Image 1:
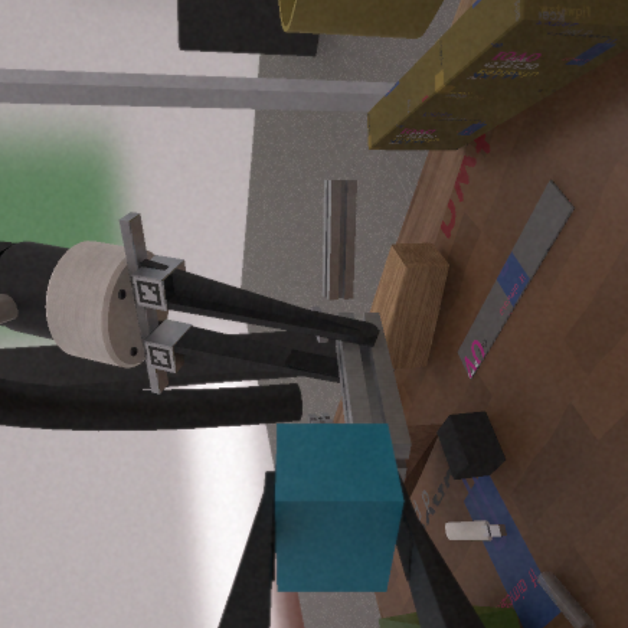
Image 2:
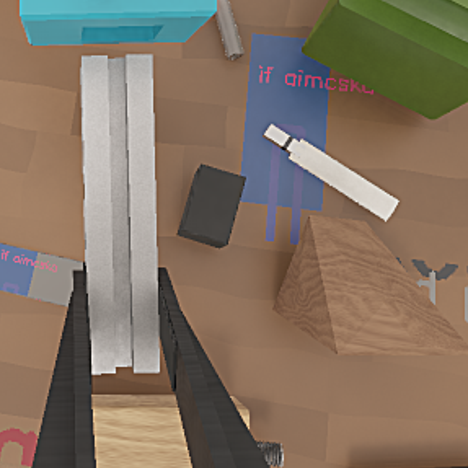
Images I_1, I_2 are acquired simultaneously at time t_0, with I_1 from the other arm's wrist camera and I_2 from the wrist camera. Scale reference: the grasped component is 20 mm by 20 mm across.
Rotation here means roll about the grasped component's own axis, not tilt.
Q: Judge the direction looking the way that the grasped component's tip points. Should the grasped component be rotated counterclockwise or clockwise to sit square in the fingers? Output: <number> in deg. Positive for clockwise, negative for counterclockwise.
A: 0.0
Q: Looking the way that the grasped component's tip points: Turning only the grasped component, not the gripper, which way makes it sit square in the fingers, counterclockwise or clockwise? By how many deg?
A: 0.0 deg
